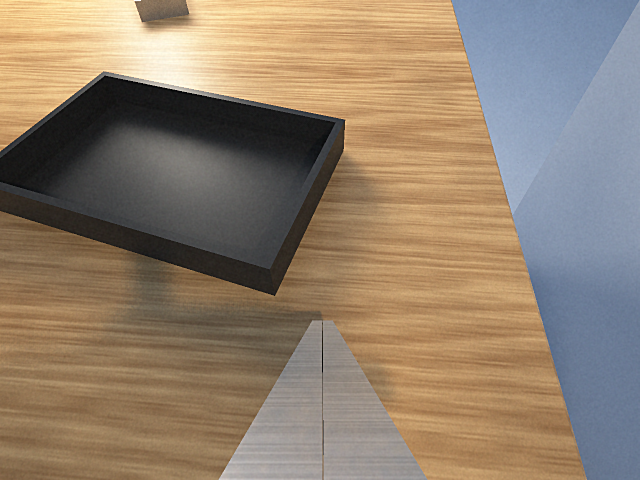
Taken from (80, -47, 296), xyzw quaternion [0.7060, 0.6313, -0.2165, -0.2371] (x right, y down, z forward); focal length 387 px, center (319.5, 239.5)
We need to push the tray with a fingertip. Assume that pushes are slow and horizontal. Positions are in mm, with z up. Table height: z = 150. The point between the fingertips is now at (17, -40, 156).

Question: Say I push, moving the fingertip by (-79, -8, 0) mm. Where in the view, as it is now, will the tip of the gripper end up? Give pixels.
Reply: (290, 186)

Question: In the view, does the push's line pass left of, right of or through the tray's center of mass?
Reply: Right of it

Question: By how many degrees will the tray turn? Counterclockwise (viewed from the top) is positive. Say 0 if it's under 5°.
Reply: 11

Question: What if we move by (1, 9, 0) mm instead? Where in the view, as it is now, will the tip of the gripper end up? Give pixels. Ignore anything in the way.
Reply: (347, 329)

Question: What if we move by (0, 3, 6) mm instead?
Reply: (331, 322)

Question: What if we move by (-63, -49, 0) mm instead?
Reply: (204, 217)

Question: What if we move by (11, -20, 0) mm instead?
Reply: (272, 363)

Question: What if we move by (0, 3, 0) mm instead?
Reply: (330, 328)
